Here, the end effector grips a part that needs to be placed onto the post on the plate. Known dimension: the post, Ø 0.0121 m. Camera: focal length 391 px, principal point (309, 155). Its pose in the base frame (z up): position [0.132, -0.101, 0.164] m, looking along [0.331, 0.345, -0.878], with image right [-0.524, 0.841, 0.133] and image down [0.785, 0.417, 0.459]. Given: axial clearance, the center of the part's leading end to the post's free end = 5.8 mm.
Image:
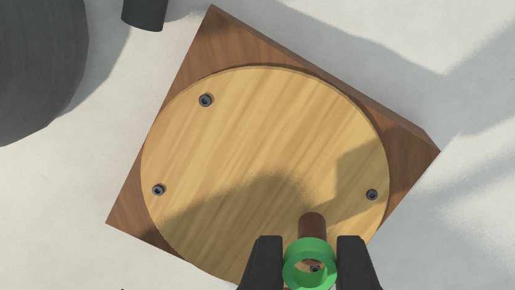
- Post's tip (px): (312, 256)
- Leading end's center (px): (309, 258)
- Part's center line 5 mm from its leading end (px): (309, 267)
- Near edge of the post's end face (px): (312, 247)
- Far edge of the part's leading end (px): (309, 279)
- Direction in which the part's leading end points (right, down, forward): [0.00, -0.39, 0.92]
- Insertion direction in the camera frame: [0.00, -0.39, 0.92]
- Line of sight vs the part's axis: 38°
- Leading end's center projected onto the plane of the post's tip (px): (309, 248)
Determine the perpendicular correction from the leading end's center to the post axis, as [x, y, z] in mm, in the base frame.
[2.5, 2.7, 0.4]
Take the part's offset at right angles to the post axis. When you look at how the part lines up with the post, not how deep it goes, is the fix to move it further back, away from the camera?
Yes
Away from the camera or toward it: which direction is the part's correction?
Away from the camera.
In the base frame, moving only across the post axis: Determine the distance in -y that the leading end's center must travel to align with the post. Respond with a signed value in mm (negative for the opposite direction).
-2.7
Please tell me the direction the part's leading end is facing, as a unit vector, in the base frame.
[0.00, 0.15, -0.99]
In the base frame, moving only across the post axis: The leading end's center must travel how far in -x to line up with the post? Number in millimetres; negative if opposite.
-2.5
